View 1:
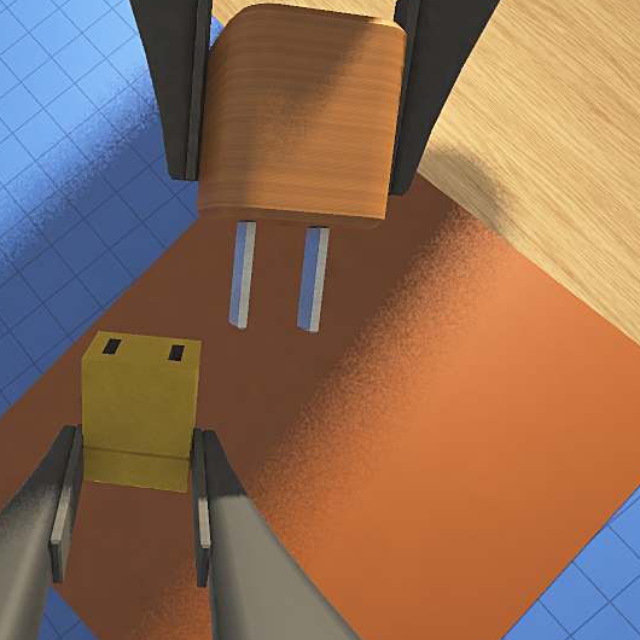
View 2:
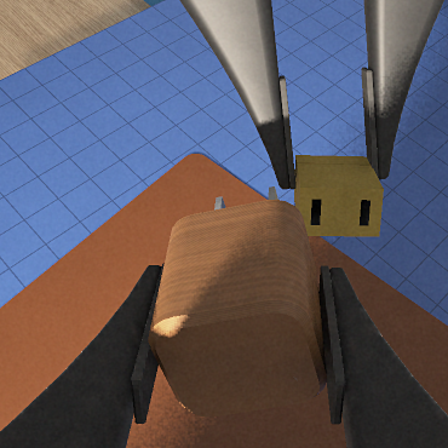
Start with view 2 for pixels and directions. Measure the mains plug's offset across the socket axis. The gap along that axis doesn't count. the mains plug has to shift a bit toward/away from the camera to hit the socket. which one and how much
away, 9.8 mm

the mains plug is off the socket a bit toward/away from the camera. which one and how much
toward, 9.8 mm

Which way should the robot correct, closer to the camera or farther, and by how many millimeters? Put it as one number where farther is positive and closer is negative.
+9.8 mm

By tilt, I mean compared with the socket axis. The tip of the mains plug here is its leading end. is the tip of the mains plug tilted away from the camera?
no

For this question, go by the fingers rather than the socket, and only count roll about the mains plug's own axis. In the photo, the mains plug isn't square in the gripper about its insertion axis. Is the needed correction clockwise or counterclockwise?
Clockwise

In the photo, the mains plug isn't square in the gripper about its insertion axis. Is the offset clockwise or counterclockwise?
Counterclockwise

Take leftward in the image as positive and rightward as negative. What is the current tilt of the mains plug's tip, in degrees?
-2°

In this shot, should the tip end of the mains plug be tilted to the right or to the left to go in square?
It should be tilted to the left.

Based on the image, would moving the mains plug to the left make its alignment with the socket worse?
Yes

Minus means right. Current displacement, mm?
22.3 mm

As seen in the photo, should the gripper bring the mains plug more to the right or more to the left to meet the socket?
It should bring it more to the right.

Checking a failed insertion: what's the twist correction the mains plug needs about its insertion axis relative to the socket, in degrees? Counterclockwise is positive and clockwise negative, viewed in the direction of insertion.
-15°

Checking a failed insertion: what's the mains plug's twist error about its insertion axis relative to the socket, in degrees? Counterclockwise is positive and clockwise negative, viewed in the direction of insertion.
15°
